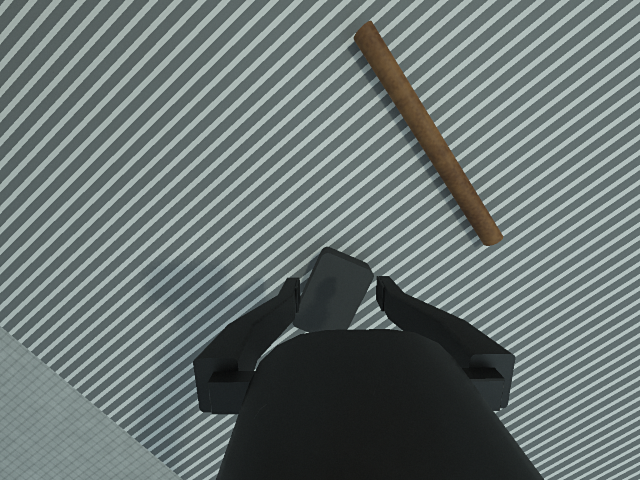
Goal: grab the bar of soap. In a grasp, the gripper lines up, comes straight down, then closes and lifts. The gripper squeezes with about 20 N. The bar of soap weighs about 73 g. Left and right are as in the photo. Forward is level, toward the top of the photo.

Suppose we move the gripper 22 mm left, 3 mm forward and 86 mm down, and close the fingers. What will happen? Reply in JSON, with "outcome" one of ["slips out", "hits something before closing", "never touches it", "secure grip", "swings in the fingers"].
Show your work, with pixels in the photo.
Open fingertips: (283, 249) and (334, 248)
Their height above the table: 6 mm
Way in: a finger hits the bar of soap at (336, 255).
Answer: {"outcome": "hits something before closing"}
